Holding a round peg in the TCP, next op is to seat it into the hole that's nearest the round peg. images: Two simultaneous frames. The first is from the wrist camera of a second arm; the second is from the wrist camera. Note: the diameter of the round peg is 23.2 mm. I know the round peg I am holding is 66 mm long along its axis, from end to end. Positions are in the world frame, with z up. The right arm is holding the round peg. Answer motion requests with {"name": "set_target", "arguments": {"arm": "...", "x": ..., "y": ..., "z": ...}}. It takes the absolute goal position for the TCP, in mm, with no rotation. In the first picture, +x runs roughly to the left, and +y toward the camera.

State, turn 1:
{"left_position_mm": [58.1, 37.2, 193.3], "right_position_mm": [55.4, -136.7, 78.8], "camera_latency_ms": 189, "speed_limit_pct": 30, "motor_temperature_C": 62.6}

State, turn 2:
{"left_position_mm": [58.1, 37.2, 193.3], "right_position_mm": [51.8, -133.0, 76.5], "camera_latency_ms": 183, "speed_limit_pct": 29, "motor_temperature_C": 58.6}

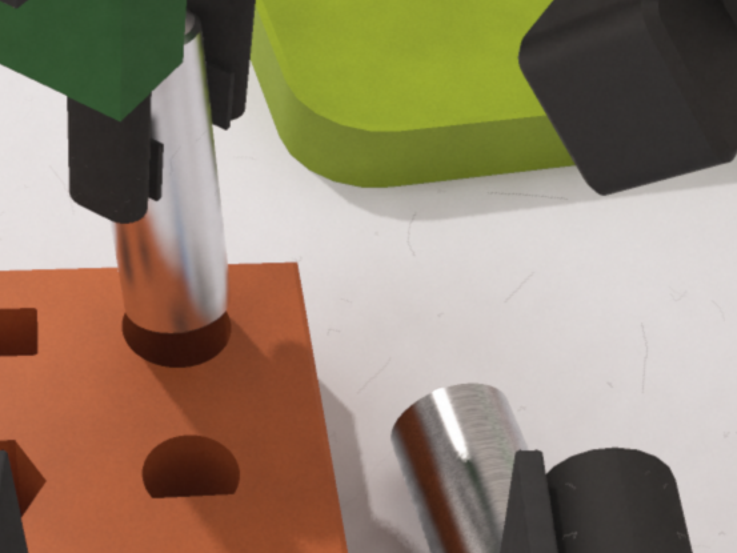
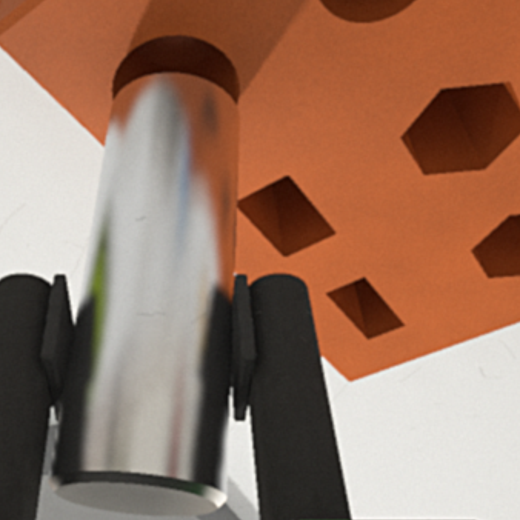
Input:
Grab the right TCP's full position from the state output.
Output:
[51.8, -133.0, 76.5]
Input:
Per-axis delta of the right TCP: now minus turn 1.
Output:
[-3.6, 3.7, -2.3]
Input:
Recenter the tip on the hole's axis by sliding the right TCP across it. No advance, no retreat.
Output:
{"name": "set_target", "arguments": {"arm": "right", "x": 52.0, "y": -133.0, "z": 76.5}}
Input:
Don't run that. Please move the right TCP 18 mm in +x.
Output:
{"name": "set_target", "arguments": {"arm": "right", "x": 69.8, "y": -133.0, "z": 76.5}}
